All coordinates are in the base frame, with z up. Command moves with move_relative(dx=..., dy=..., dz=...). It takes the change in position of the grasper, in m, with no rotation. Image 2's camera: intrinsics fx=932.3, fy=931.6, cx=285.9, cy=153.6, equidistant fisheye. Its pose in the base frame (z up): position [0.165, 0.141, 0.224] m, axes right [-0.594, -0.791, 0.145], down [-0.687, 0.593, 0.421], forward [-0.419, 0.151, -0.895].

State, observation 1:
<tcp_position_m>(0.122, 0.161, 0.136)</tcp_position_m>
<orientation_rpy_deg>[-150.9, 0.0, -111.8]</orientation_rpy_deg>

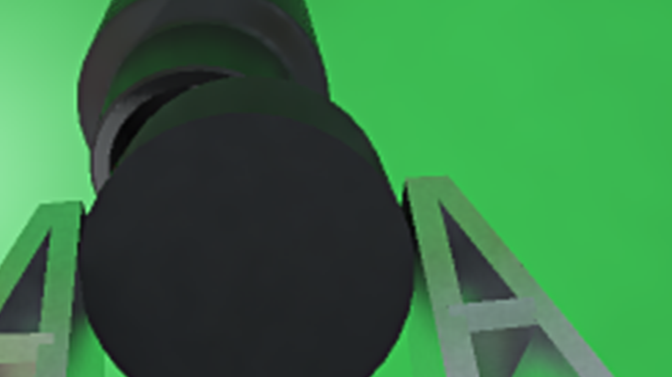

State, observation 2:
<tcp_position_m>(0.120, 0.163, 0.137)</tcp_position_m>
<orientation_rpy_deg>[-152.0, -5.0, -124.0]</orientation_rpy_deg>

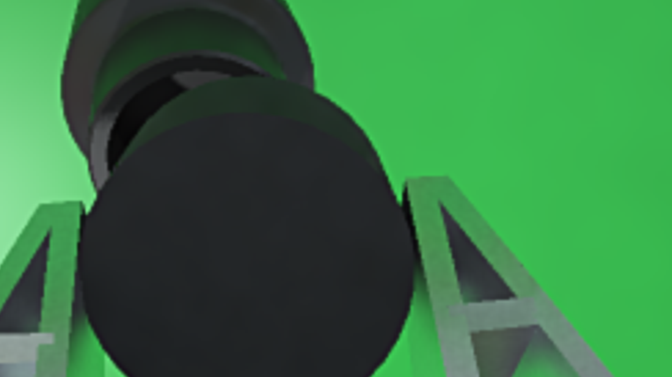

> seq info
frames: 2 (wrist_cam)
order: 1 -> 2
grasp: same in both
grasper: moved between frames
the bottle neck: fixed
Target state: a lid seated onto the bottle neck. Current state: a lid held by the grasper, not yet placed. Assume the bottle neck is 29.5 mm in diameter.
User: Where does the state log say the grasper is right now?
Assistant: (0.120, 0.163, 0.137)
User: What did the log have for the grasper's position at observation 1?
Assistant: (0.122, 0.161, 0.136)
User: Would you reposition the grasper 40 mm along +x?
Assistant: move_relative(dx=0.040, dy=0.000, dz=0.000)
